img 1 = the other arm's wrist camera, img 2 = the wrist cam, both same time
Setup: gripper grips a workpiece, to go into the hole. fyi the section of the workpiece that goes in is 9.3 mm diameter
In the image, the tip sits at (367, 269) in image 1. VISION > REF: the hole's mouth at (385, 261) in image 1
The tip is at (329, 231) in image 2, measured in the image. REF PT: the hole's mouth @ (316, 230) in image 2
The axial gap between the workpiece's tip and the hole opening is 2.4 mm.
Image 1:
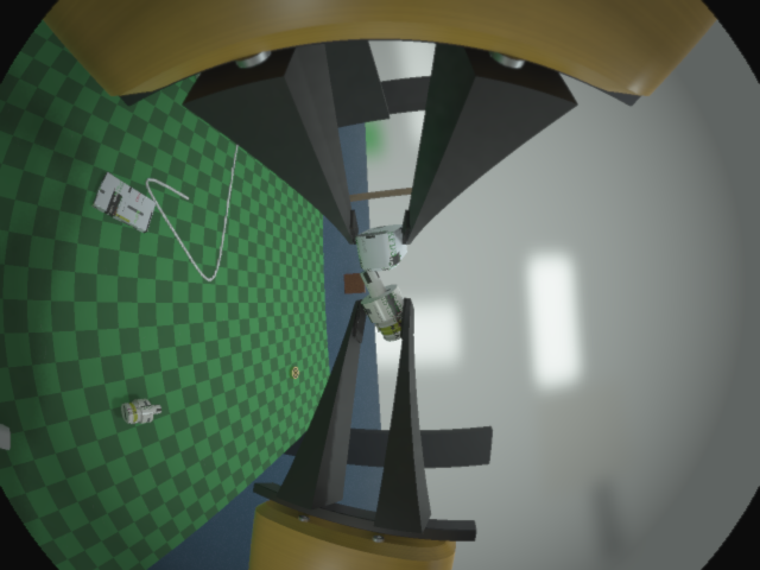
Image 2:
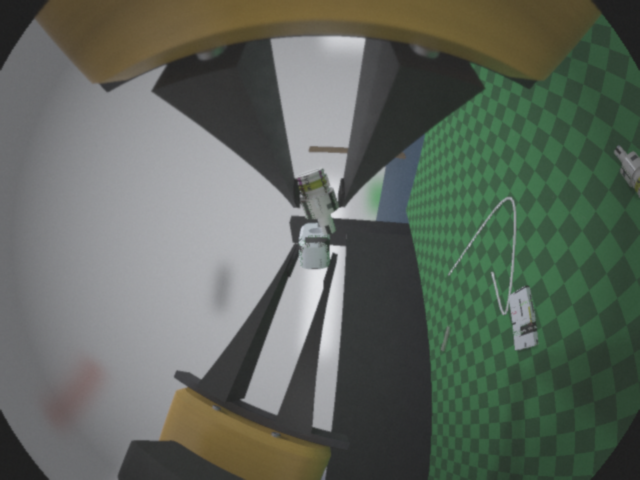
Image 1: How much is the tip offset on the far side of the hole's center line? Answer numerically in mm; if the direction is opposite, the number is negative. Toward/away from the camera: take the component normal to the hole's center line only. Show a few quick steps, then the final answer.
Image 1: tip at (367, 269), hole at (385, 261)
Image 2: tip at (329, 231), hole at (316, 230)
Let g be the gap along the axis, d the offset away from image 1's camera, and s the offset to the right in image 1
s ≈ -11.0 mm
In image 1 it looks 3.4 mm out along the axis: 0.97 g - 0.23 d - 0.01 s = 3.4
In image 2 it looks -0.7 mm out along the axis: 0.92 g + 0.37 d + 0.13 s = -0.7
Solving: g = 2.4 mm, d = -4.1 mm
So: -4.1
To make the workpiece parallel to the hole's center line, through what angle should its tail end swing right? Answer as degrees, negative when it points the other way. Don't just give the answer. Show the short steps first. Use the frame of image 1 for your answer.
Tip at (367, 269)
30 mm back along its center line: (390, 315)
If it were straight, that would be at (375, 318)
The difference has a component of 14.7 px right
At about 1.7 px/mm, that's 14.7 / 1.7 = 8.6 mm
Its tail end leans asin(8.6 / 30) = 17° that way, so its tip points left
So: -17
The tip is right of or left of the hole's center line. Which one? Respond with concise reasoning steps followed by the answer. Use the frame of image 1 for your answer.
Tip at (367, 269), hole at (385, 261)
Gap along the axis ≈ 2.4 mm
Pushed straight in, it lands at (366, 265)
Its miss has a component of 19.5 px left
Scale that way ≈ 1.78 px/mm
Offset = 19.5 / 1.78 = 11.0 mm
So: left
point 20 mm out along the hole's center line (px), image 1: (390, 293)
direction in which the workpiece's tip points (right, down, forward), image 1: [-0.43, -0.88, -0.20]
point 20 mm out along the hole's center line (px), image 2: (315, 203)
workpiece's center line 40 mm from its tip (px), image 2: (310, 175)
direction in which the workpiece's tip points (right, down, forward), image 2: [0.31, 0.86, 0.41]
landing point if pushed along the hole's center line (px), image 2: (329, 234)
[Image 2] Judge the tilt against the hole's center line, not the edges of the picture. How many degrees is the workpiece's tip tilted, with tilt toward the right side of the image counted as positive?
18°
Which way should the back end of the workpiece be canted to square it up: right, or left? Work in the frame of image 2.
It should be canted right.
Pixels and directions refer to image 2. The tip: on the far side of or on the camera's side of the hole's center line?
camera's side
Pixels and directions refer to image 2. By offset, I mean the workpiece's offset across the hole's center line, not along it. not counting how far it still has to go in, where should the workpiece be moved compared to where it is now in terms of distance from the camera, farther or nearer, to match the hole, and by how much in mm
farther, 7.2 mm
